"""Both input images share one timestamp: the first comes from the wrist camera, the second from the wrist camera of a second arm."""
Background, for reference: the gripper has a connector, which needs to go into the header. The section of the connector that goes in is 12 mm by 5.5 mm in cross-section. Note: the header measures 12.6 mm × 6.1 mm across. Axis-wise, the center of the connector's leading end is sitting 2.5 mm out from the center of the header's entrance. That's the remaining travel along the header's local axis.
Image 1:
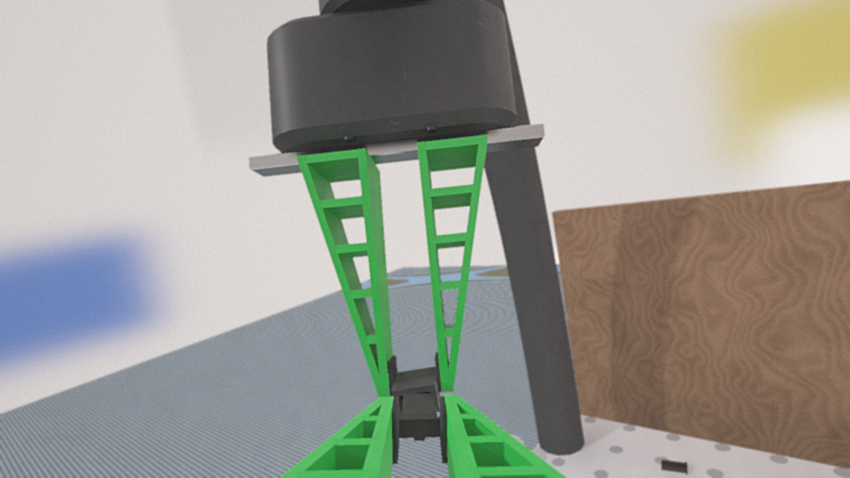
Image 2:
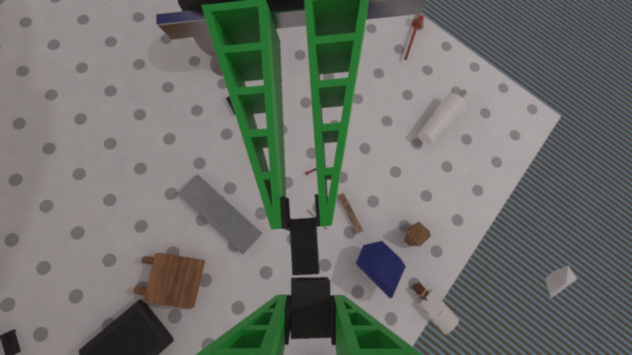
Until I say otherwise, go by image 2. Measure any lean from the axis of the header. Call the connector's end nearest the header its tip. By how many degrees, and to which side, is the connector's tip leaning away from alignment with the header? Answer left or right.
4 degrees, right
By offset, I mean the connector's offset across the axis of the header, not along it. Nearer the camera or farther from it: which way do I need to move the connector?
Farther from it.
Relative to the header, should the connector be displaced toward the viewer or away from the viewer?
Away from the viewer
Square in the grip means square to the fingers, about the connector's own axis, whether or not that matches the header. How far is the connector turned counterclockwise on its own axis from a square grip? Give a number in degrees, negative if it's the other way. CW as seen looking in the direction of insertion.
0
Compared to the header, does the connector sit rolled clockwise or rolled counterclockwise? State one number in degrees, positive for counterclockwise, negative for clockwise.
-9
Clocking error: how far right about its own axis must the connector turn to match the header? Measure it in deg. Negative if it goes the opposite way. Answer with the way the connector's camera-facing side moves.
9
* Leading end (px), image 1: (419, 400)
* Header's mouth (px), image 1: (415, 401)
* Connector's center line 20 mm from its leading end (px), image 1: (419, 422)
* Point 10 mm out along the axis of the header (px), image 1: (413, 411)
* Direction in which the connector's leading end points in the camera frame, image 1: [-0.02, -0.01, 1.00]
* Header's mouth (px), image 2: (310, 279)
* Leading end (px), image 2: (306, 273)
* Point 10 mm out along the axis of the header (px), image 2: (310, 256)
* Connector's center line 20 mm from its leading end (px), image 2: (303, 229)
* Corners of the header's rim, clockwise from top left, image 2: (295, 278), (323, 277), (324, 280), (296, 280)
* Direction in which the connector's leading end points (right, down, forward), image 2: [0.06, 0.99, -0.11]
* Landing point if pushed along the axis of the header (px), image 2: (306, 279)
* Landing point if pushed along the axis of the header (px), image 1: (419, 398)
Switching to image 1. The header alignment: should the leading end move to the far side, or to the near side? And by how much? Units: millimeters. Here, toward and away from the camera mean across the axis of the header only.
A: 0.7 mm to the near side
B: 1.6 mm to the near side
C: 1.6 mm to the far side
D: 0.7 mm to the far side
C
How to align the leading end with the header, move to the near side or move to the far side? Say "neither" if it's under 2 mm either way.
neither
